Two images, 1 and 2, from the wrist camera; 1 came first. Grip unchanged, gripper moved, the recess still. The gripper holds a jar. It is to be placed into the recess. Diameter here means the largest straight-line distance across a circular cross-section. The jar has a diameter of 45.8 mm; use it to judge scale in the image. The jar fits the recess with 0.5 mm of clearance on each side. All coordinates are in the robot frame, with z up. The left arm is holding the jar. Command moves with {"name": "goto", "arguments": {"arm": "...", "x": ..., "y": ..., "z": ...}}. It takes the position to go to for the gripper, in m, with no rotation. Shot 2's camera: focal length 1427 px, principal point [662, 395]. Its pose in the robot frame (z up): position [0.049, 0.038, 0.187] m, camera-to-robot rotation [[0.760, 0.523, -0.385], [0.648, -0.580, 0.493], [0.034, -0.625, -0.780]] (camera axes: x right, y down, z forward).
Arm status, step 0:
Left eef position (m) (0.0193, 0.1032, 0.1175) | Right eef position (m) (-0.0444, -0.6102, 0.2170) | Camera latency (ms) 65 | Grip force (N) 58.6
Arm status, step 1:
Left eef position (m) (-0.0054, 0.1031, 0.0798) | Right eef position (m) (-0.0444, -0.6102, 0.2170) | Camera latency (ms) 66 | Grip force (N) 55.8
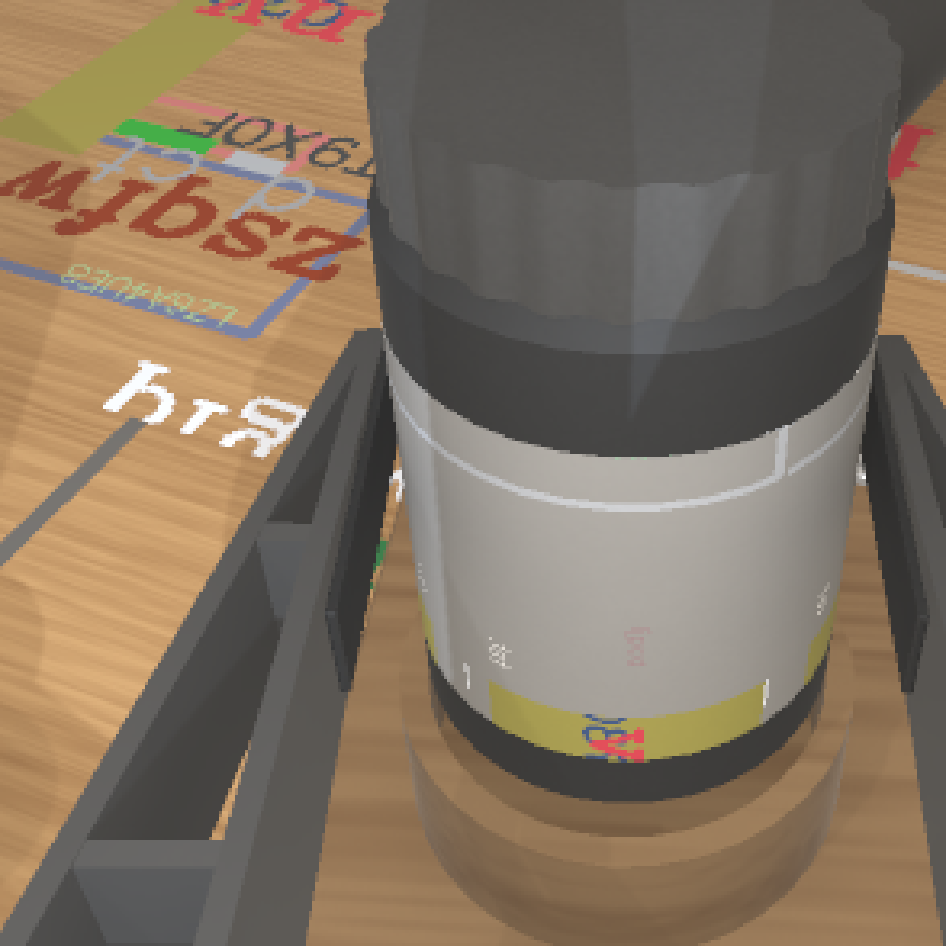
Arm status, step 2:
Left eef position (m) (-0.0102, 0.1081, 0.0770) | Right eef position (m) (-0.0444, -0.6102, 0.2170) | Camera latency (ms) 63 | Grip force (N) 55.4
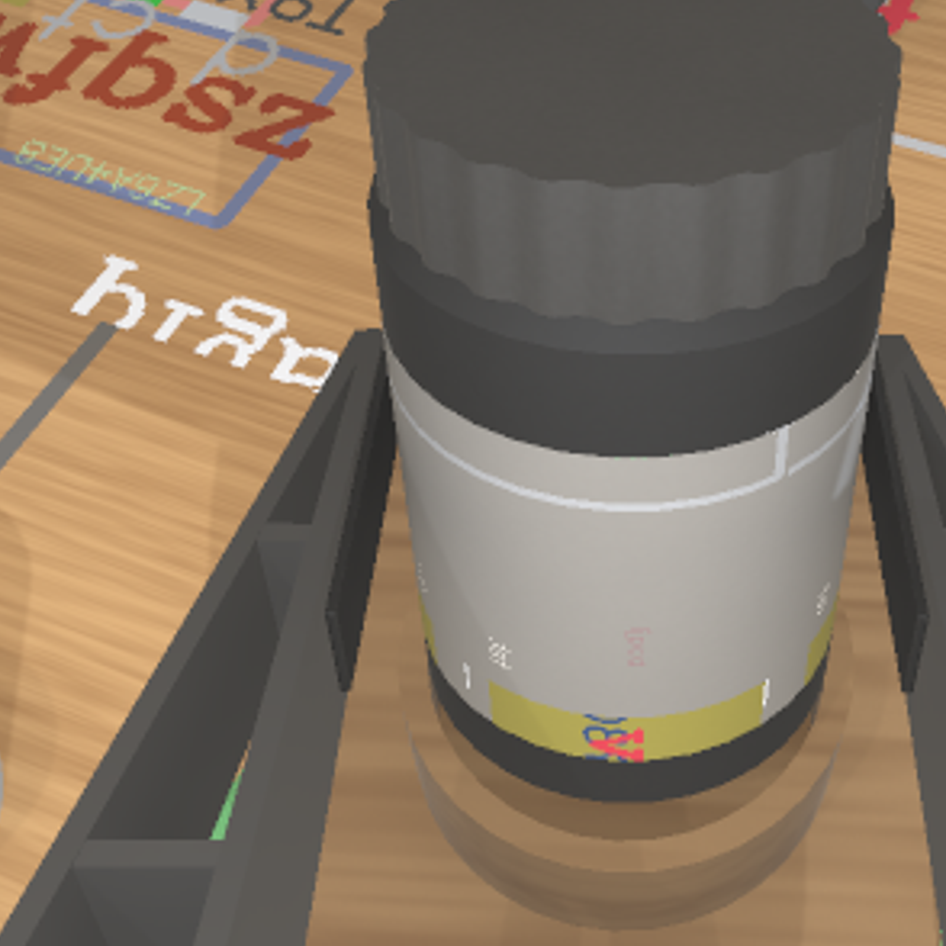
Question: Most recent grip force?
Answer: 55.4 N

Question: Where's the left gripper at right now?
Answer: (-0.0102, 0.1081, 0.0770)

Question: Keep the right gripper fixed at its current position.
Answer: {"name": "goto", "arguments": {"arm": "right", "x": -0.0444, "y": -0.6102, "z": 0.2170}}
